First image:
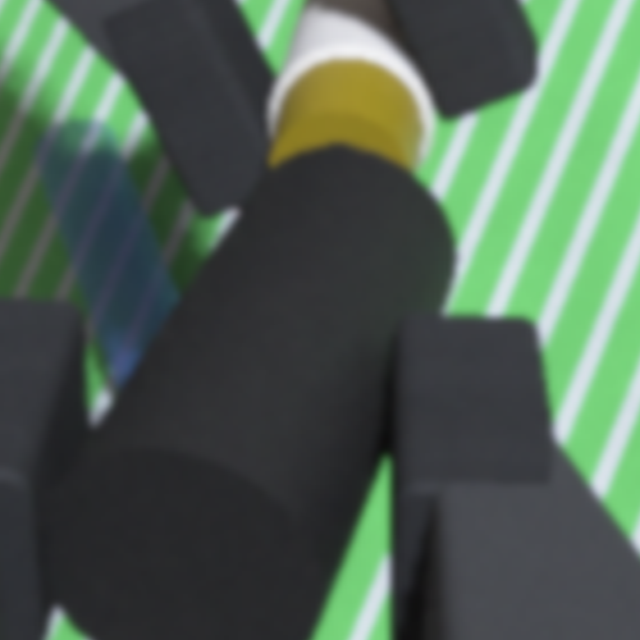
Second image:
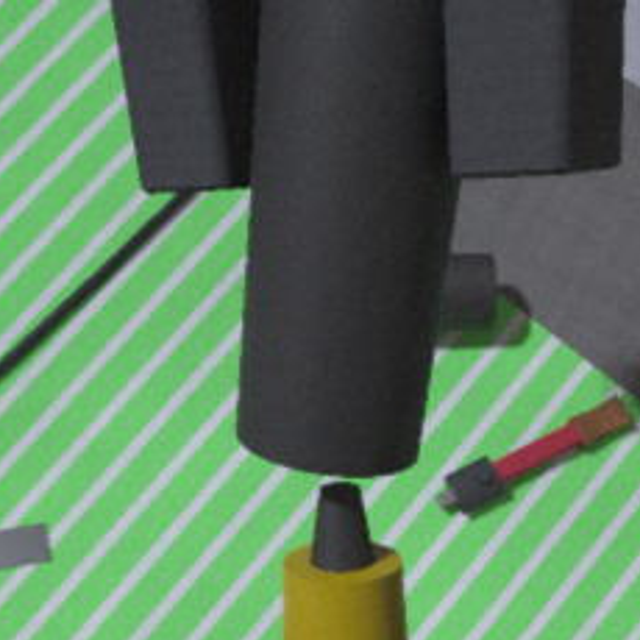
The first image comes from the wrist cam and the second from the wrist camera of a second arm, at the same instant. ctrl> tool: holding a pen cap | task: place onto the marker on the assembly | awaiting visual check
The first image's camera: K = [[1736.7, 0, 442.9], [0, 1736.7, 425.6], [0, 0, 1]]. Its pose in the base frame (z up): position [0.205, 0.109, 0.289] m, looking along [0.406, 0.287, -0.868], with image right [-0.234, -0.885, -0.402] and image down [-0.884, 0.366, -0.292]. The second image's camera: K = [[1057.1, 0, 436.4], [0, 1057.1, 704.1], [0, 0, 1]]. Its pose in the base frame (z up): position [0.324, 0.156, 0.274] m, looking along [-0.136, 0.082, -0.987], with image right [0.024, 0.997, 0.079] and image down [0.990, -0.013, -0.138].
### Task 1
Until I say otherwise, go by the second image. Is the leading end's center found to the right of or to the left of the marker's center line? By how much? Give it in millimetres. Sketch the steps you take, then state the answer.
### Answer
Leading end at (328, 445), marker at (339, 487)
Gap along the axis ≈ 4.0 mm
Pushed straight on, it lands at (329, 482)
Its miss has a component of 10.2 px to the left
Scale that way ≈ 9.36 px/mm
Offset = 10.2 / 9.36 = 1.1 mm
Answer: 1.1 mm left
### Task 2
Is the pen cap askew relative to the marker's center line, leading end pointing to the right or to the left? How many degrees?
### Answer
8 degrees left
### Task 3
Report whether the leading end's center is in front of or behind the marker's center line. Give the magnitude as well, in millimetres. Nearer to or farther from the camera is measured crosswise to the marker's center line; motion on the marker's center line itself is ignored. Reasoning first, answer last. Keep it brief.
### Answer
The second image: leading end at (328, 445), marker at (339, 487)
The first image: leading end at (349, 248), marker at (331, 216)
Let g be the gap along the axis, d the offset away from the second image's camera, and s the offset to the right in the second image
s ≈ -1.1 mm
In the second image it looks 4.4 mm out along the axis: 0.96 g + 0.29 d = 4.4
In the first image it looks 2.0 mm across the axis (right is positive): 0.66 d - 0.75 s = 2.0
Solving: g = 4.0 mm, d = 1.8 mm
Answer: 1.8 mm behind
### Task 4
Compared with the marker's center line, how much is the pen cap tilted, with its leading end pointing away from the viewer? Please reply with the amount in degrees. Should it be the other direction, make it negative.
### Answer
3
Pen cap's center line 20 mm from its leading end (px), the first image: (288, 364)
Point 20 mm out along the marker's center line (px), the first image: (309, 325)
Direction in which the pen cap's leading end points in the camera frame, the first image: [0.19, -0.53, 0.82]
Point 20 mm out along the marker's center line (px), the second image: (332, 287)
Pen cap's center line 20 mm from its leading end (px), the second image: (349, 244)
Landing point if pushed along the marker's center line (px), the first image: (352, 228)
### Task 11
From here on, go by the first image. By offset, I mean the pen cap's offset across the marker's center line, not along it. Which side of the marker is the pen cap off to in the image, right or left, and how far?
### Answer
Right, 2.0 mm
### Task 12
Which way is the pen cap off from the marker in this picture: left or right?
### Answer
right
